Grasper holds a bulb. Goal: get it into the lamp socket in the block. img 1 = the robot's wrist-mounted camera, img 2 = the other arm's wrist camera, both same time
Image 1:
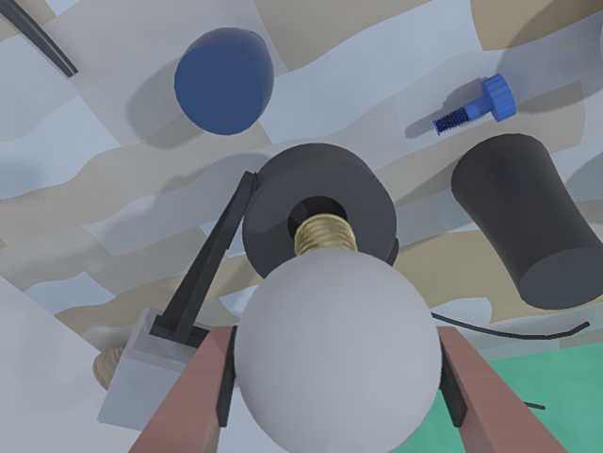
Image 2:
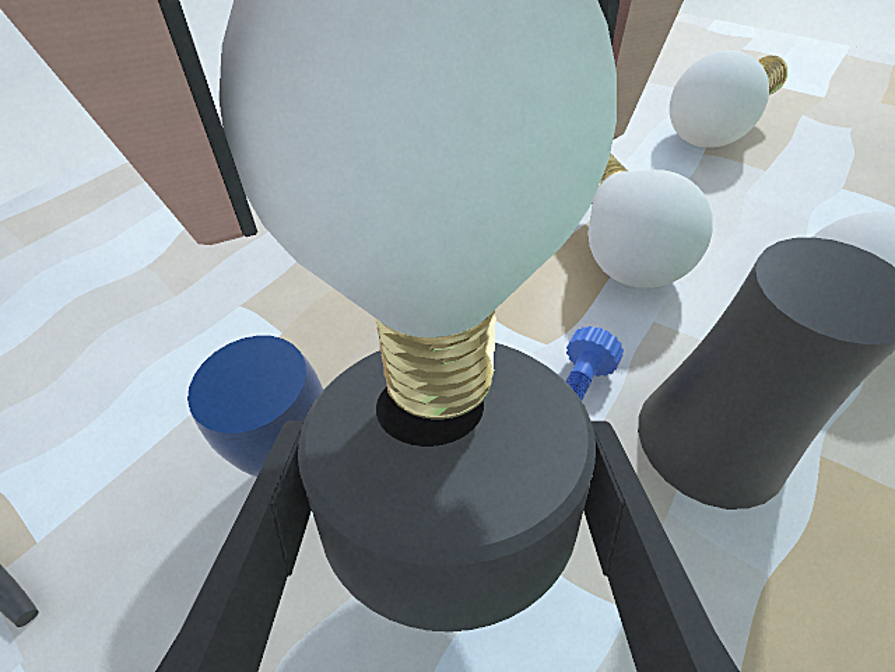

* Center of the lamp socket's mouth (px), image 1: (317, 224)
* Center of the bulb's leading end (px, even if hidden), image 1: (324, 238)
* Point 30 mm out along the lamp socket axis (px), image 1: (325, 258)
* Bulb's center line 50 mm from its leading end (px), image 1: (332, 323)
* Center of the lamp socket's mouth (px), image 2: (429, 404)
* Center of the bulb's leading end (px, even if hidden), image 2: (439, 379)
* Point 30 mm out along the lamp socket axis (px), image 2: (424, 305)
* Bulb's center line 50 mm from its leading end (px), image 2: (426, 183)
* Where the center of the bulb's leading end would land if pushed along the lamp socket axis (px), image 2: (441, 407)
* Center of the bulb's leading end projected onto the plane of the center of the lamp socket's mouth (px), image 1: (322, 228)

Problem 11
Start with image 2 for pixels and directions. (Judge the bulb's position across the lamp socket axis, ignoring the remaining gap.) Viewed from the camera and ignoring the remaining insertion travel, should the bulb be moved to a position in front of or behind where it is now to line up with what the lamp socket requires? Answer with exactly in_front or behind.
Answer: behind

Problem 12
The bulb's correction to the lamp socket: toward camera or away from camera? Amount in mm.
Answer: Away from camera, 1.3 mm.

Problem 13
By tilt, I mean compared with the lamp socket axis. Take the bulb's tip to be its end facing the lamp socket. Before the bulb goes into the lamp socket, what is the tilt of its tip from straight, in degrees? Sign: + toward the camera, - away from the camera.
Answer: -6°

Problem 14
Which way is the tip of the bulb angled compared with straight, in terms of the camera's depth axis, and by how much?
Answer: Away from the camera, 6°

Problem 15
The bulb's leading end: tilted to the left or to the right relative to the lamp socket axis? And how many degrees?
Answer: Right, 1 deg

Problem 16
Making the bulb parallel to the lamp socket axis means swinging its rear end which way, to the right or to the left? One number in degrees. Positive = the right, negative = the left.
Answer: 1

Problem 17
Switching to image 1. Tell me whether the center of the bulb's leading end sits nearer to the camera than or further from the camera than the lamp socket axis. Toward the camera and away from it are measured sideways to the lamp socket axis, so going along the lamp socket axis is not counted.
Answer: Further

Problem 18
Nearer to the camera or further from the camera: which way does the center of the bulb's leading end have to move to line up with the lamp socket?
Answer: Nearer
